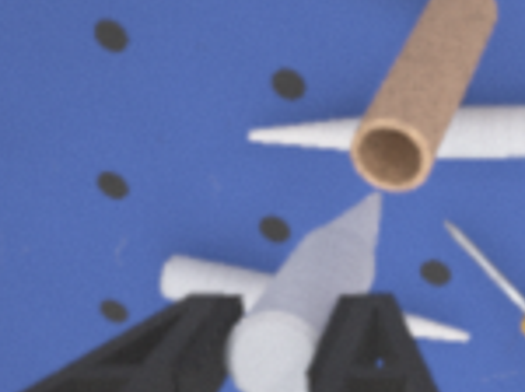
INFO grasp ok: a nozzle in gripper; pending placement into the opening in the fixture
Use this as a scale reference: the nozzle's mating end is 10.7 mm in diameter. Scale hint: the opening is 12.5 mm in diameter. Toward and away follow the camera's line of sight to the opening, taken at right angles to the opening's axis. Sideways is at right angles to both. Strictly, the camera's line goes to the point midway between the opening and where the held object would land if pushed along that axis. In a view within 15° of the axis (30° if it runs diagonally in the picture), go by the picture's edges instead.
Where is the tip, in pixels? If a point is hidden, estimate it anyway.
[376, 198]
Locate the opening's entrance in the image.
[390, 156]
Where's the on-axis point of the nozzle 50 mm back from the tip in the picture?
[327, 276]
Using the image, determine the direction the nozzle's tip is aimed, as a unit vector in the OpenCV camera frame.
[-0.01, -0.32, 0.95]
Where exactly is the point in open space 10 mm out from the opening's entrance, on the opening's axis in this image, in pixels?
[376, 184]
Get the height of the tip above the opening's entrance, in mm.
7 mm
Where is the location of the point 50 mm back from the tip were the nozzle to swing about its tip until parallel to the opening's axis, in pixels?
[290, 371]
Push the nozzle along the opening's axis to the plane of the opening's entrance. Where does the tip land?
[386, 178]
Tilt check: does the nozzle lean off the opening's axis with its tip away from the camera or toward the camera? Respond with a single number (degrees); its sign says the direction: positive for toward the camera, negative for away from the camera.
-21
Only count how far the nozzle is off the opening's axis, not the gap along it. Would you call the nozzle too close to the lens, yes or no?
No
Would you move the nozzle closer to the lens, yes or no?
Yes
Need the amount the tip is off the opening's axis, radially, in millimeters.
5 mm
